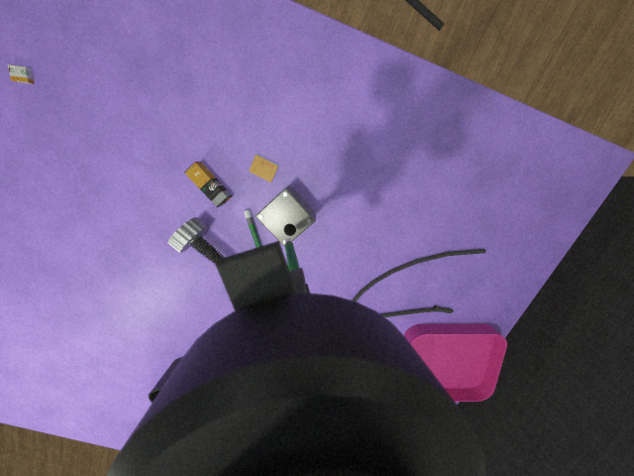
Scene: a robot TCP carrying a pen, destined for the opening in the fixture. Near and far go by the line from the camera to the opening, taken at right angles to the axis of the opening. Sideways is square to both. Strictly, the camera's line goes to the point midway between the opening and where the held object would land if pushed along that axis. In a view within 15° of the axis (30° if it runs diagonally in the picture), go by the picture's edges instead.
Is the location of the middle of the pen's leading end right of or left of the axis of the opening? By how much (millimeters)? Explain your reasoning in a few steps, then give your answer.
Leading end at (288, 242), opening at (289, 229)
Gap along the axis ≈ 38.0 mm
Pushed straight in, it lands at (292, 232)
Its miss has a component of 3.1 px right
Scale that way ≈ 0.84 px/mm
Offset = 3.1 / 0.84 = 3.7 mm
Answer: right, 3.7 mm
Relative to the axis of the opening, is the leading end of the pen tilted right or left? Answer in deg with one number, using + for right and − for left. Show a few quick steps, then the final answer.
Leading end at (288, 242)
50 mm back along its center line: (291, 257)
If it were straight, that would be at (281, 260)
The difference has a component of 8.5 px right
At about 1.2 px/mm, that's 8.5 / 1.2 = 7.1 mm
Its tail end leans asin(7.1 / 50) = 8° that way, so its leading end points left
Answer: -8
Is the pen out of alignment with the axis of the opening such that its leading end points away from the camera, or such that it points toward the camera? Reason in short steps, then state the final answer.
Leading end at (288, 242)
50 mm back along its center line: (291, 257)
If it were straight, that would be at (281, 260)
The difference has a component of 6.3 px toward the camera
At about 1.11 px/mm, that's 6.3 / 1.11 = 5.7 mm
Its tail end leans asin(5.7 / 50) = 7° that way, so its leading end points away from the camera
Answer: away
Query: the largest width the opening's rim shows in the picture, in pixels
13 px
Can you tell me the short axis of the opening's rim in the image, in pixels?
12 px
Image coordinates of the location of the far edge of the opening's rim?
(287, 235)
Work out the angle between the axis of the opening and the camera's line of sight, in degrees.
16°
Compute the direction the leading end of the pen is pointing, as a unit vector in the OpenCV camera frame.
[-0.17, -0.24, 0.96]
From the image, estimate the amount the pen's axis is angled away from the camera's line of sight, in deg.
15°
